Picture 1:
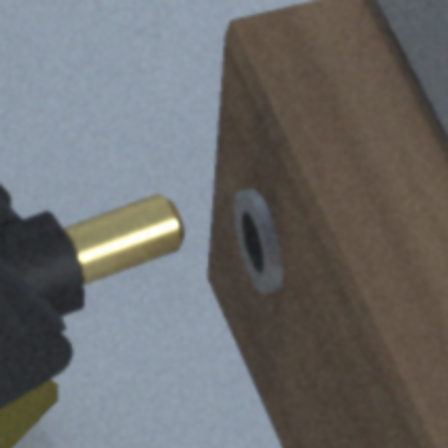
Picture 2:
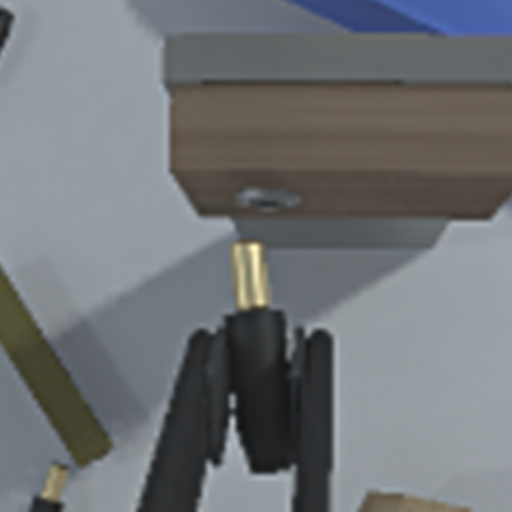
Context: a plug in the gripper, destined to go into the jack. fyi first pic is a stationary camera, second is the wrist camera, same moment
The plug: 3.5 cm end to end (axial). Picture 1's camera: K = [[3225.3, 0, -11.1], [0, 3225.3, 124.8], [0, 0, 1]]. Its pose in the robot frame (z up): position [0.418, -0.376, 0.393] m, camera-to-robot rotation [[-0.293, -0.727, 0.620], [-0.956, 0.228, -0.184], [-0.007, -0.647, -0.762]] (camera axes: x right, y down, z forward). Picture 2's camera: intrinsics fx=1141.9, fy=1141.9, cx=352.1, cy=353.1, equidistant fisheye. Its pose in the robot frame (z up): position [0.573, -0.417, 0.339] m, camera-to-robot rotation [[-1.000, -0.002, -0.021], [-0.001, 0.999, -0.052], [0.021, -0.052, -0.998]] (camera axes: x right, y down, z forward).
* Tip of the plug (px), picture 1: (175, 219)
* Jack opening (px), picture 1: (252, 242)
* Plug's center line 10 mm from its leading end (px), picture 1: (73, 256)
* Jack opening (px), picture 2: (267, 202)
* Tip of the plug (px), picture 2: (246, 241)
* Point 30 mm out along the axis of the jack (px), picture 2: (265, 397)
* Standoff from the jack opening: 6 mm
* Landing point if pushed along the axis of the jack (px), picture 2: (246, 199)
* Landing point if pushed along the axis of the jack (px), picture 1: (242, 203)
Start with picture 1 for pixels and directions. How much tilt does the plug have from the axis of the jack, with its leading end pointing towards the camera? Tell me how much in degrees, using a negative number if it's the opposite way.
-2.9
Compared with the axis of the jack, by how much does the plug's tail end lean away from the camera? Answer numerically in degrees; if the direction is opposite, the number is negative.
-2.9
